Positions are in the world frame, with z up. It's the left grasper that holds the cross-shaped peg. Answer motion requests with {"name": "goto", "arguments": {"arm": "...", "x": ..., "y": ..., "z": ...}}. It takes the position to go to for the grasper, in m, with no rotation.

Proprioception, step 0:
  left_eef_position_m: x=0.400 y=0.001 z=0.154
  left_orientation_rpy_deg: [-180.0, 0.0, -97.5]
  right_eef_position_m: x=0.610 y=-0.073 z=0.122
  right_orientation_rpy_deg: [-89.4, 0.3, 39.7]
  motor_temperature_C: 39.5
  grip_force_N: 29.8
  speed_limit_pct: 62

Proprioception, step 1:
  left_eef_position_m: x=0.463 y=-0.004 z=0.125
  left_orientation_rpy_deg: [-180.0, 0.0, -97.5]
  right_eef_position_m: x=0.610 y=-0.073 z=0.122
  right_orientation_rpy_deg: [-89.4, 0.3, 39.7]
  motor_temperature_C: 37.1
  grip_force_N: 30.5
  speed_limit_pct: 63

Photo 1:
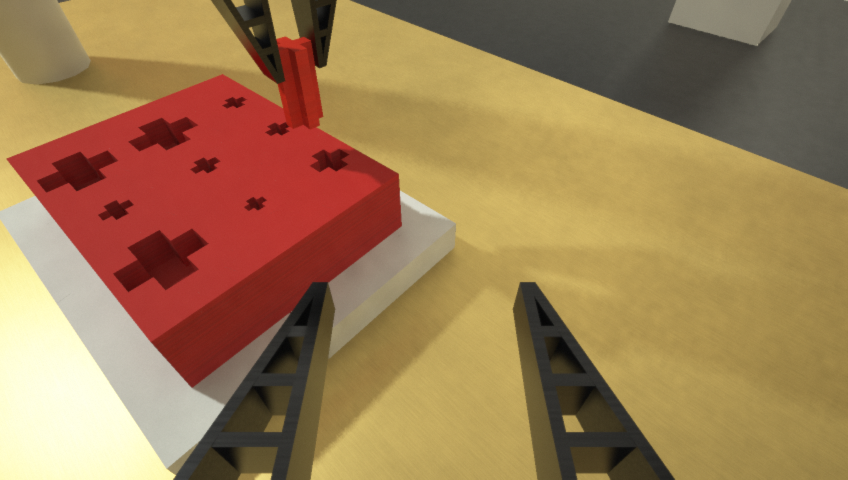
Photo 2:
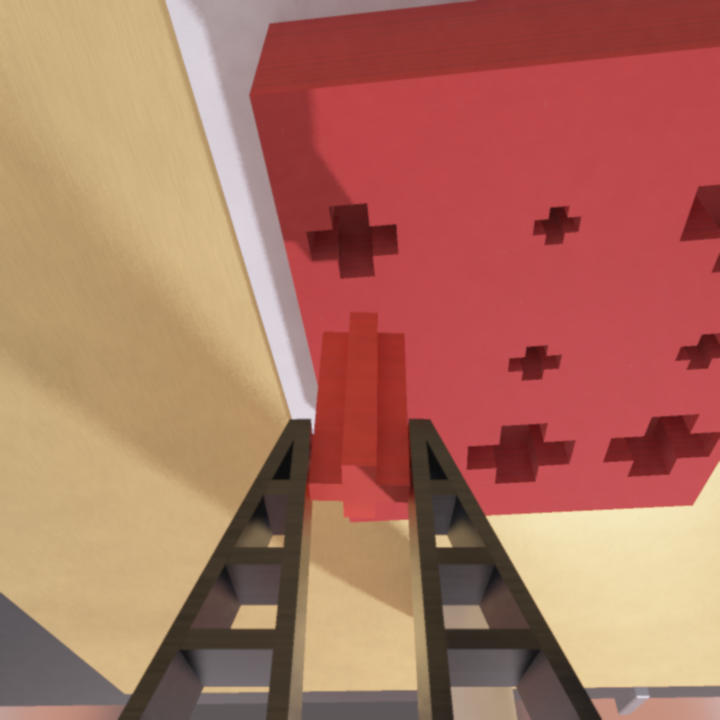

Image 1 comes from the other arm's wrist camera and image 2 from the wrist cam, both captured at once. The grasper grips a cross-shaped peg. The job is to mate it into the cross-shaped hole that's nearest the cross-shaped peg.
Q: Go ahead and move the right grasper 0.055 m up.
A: {"name": "goto", "arguments": {"arm": "right", "x": 0.610, "y": -0.073, "z": 0.177}}
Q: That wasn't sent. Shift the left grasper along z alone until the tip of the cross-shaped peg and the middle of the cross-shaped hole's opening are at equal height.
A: {"name": "goto", "arguments": {"arm": "left", "x": 0.463, "y": -0.004, "z": 0.103}}
